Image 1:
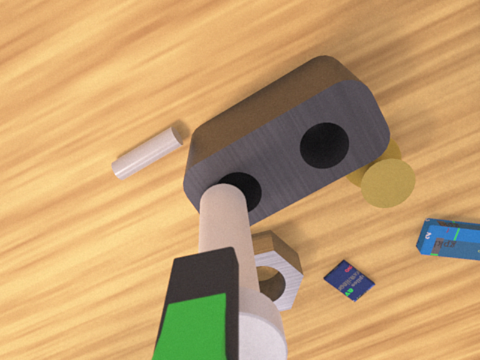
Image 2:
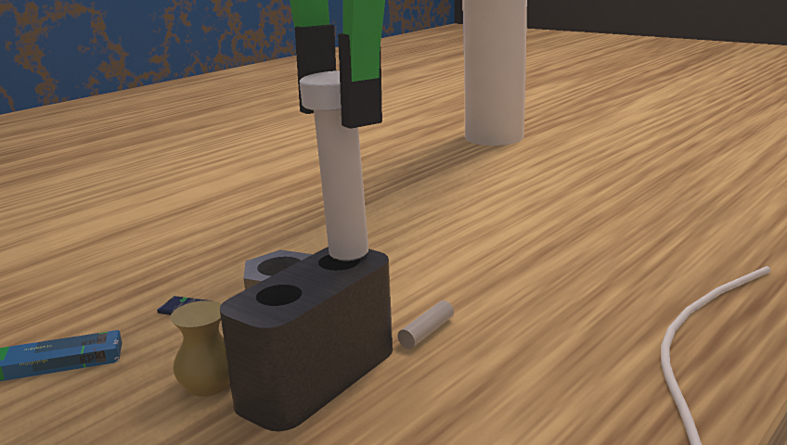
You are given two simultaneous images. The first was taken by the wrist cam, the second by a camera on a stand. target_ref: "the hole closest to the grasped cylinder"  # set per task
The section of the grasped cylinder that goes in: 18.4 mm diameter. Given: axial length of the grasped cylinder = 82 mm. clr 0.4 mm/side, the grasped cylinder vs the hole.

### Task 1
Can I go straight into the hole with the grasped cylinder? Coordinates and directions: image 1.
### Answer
Not yet. Shift the grasped cylinder 6 mm right and 3 mm to the near side. Then slide it straight in.
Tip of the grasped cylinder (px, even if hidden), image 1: (223, 203)
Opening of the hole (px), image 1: (238, 193)
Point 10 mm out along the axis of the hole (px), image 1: (238, 205)
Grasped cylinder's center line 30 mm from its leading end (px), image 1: (225, 243)
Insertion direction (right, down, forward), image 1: [-0.03, -0.42, 0.91]
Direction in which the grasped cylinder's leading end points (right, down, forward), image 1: [-0.06, -0.42, 0.91]
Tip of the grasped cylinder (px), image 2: (349, 253)
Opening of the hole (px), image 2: (339, 261)
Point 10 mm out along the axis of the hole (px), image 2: (337, 241)
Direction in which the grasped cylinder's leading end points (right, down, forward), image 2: [0.06, 0.92, 0.39]
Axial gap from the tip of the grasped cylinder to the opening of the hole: 1 mm
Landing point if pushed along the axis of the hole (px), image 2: (349, 255)
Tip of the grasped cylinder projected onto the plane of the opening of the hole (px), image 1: (223, 201)
